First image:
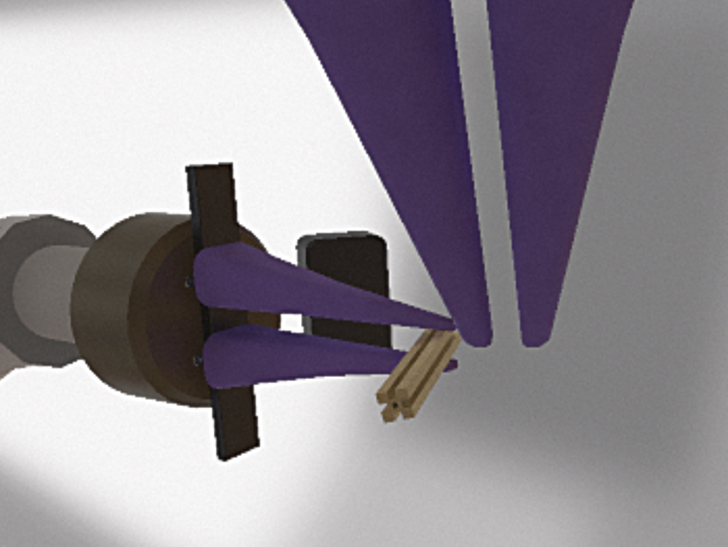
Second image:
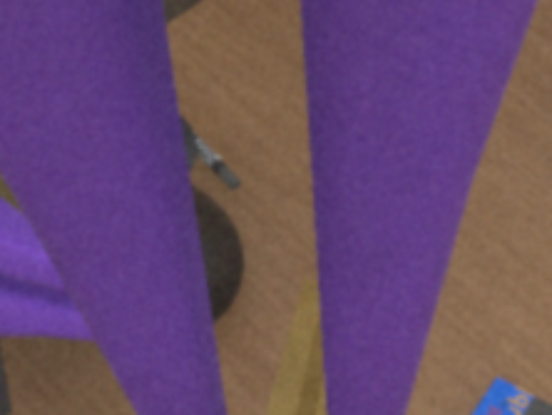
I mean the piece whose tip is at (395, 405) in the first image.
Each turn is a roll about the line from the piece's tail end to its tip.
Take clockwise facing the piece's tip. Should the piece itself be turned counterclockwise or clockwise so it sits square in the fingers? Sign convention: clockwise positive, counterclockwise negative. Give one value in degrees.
+12
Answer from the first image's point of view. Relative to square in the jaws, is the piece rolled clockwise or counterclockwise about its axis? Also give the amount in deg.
counterclockwise, 12 degrees
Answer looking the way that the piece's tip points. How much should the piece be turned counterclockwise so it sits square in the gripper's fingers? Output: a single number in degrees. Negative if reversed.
+12
